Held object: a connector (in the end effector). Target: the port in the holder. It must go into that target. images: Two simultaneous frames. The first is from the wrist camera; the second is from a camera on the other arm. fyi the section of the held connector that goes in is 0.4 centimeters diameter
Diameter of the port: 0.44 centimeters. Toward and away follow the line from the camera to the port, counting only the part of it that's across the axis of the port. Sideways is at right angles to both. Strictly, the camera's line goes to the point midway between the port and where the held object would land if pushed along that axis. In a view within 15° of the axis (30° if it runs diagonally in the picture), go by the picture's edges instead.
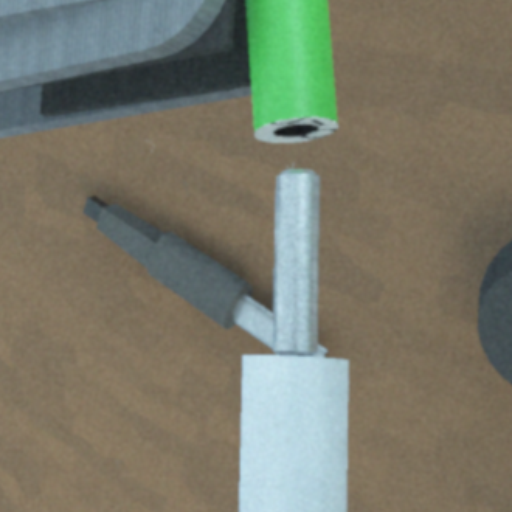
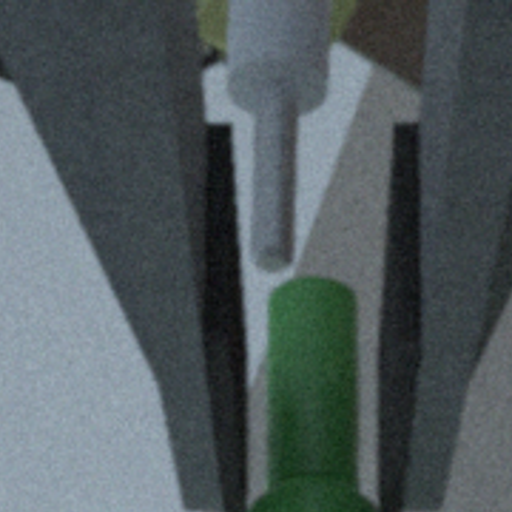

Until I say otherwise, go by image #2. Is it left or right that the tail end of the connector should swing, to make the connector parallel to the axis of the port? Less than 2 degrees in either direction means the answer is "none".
none
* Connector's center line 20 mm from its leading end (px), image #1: (294, 379)
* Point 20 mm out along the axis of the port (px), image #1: (309, 326)
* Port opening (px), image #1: (295, 130)
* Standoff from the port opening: 5.4 mm
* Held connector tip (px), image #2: (272, 264)
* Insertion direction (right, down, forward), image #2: [0.00, 0.93, -0.38]
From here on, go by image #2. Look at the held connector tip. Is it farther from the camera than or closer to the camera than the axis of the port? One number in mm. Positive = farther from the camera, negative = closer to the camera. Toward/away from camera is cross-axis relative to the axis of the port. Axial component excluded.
+1.8
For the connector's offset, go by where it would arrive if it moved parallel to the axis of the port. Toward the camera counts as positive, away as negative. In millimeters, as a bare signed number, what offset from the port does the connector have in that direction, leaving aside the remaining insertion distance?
-1.8
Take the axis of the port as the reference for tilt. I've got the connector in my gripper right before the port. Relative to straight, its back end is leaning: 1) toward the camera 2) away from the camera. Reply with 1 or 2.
1
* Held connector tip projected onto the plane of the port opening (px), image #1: (294, 118)
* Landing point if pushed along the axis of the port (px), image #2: (271, 316)
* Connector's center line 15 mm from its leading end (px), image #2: (276, 117)
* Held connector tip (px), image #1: (298, 171)
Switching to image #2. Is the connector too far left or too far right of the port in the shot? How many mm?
Left, 3.6 mm
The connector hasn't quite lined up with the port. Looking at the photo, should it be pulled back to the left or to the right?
It should be pulled back to the right.
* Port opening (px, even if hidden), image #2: (312, 304)
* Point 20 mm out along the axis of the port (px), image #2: (312, 118)
